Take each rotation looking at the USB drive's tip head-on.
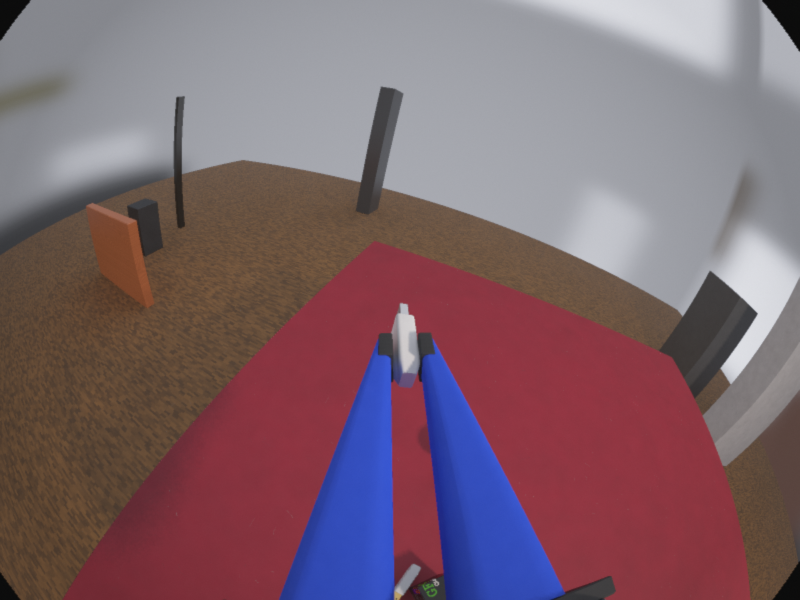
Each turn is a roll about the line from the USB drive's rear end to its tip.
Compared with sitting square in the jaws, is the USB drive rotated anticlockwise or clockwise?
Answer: Anticlockwise
